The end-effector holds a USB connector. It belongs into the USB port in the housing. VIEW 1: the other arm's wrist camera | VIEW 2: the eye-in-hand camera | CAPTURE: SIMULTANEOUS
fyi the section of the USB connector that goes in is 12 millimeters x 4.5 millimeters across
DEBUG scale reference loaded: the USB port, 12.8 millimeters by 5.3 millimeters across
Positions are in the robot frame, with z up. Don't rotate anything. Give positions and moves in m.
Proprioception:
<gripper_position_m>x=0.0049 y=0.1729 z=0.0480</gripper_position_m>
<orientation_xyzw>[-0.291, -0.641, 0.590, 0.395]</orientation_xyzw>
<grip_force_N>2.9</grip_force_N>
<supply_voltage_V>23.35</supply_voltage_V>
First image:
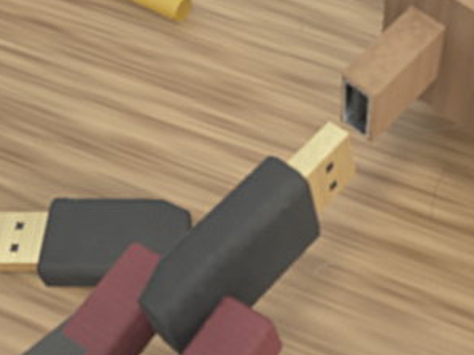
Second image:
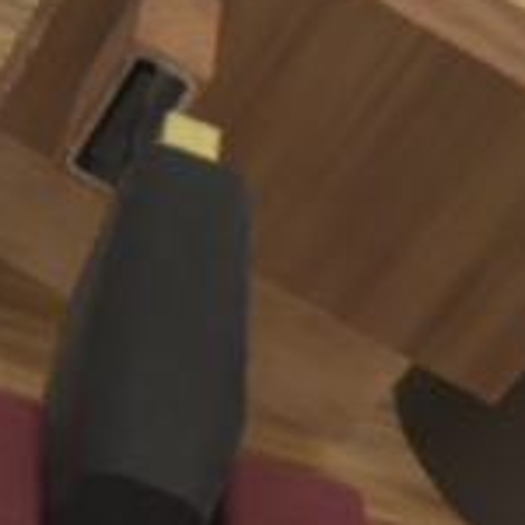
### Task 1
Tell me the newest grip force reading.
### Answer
2.9 N
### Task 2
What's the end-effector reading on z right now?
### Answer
0.0480 m
